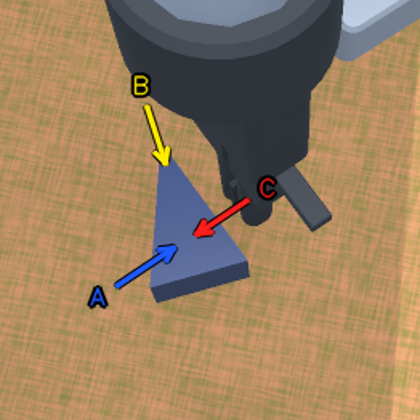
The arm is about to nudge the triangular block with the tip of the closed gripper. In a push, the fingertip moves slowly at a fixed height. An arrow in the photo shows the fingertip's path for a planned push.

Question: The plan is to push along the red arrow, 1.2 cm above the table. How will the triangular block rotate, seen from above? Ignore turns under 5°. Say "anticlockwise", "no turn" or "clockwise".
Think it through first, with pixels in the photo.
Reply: The push goes from [247, 200] to [197, 233].
In the photo, it goes mostly left.
The center of mass is at [188, 238].
The push's line passes through the center of mass.
Pushing left, through the center of mass, slides it with almost no turn.
Answer: no turn
